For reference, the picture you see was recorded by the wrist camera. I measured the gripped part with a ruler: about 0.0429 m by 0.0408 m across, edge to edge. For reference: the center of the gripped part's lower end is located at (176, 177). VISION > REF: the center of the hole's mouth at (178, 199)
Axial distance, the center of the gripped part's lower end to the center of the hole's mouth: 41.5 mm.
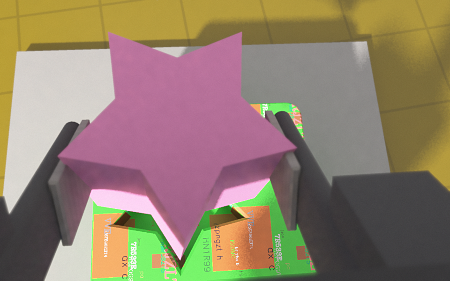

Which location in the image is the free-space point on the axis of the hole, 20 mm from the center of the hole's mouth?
(175, 188)

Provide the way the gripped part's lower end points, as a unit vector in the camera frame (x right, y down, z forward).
[-0.11, 0.34, 0.94]

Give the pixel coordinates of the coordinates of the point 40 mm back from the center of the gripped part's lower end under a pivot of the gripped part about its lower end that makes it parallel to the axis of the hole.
(165, 130)

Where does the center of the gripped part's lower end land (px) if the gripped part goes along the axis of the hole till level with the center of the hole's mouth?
(183, 202)

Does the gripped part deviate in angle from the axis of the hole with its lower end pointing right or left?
left

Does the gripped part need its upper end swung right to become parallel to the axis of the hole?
no

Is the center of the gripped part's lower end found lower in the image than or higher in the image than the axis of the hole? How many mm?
lower, 1.2 mm

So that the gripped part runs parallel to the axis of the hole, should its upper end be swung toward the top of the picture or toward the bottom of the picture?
down

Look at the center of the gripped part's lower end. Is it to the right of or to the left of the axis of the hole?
right

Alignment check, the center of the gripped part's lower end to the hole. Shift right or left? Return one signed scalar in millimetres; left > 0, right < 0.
+1.7

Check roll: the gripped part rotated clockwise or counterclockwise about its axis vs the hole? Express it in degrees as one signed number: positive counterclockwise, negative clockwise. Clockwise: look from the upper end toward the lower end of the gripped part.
+1

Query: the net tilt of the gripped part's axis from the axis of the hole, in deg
4 degrees
